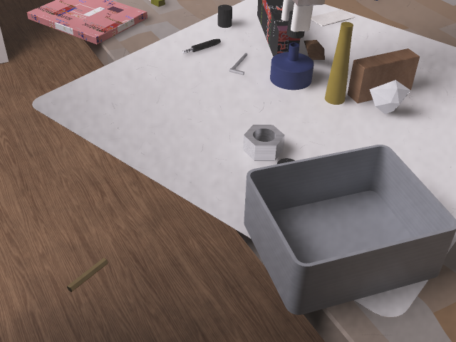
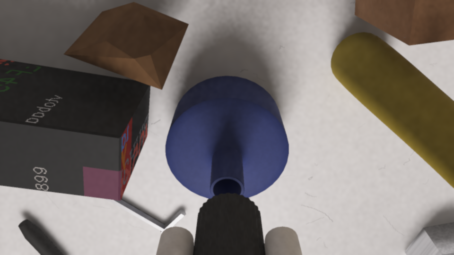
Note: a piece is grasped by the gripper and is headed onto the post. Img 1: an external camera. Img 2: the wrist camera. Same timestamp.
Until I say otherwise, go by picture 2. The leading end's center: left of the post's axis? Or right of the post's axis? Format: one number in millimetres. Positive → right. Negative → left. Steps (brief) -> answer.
Leading end at [229, 218], post at [227, 190]
Gap along the axis ≈ 11.6 mm
Pushed straight on, it lands at [229, 191]
Its miss has a component of 1.9 px right
Scale that way ≈ 3.17 px/mm
Offset = 1.9 / 3.17 = 0.6 mm
Answer: +0.6
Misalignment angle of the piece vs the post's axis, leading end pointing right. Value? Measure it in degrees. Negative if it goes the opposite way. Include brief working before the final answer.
Leading end at [229, 218]
10 mm back along its center line: [229, 245]
If it were straight, that would be at [229, 246]
The difference has a component of 0.2 px left
At about 3.87 px/mm, that's 0.2 / 3.87 = 0.1 mm
Its rear end leans asin(0.1 / 10) = 1° that way, so its leading end points right
Answer: +1
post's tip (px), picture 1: [294, 44]
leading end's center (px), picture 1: [295, 34]
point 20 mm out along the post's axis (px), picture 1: [296, 26]
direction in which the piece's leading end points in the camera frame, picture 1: [-0.07, 0.78, 0.62]
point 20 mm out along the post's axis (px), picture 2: [227, 240]
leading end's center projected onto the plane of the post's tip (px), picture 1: [294, 45]
